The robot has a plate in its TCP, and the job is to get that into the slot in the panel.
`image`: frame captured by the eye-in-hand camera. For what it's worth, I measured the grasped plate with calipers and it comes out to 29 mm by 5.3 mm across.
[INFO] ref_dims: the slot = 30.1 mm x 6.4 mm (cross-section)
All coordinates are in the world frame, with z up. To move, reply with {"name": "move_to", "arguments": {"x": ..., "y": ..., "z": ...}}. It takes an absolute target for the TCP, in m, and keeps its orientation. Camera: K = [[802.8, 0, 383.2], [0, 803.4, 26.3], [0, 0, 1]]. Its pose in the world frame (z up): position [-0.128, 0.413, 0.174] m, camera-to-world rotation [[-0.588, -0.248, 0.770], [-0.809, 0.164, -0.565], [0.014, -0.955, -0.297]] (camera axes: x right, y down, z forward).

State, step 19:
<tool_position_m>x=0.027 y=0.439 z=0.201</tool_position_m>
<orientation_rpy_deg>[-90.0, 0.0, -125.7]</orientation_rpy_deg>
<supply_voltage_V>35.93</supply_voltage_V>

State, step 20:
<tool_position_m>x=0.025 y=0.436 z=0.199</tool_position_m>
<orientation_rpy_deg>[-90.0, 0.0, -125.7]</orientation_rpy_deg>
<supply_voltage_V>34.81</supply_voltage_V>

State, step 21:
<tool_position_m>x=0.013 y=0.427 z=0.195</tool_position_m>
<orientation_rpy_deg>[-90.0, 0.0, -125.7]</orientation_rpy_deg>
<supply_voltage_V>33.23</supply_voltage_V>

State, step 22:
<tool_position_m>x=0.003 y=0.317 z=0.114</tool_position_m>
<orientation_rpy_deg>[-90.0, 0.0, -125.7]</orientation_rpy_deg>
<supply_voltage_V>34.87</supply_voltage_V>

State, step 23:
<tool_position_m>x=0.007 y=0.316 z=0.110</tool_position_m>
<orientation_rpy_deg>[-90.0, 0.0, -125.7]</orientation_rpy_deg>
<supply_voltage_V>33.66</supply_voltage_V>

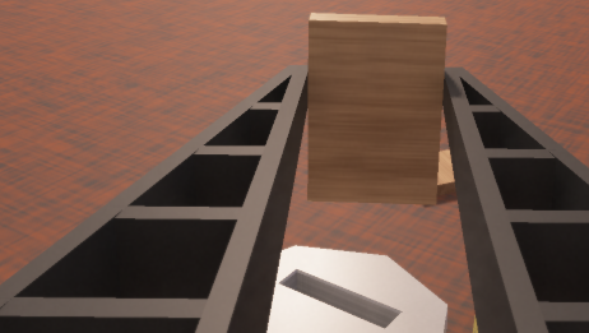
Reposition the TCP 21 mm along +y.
{"name": "move_to", "arguments": {"x": 0.007, "y": 0.337, "z": 0.110}}

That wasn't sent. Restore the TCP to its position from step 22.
{"name": "move_to", "arguments": {"x": 0.003, "y": 0.317, "z": 0.114}}
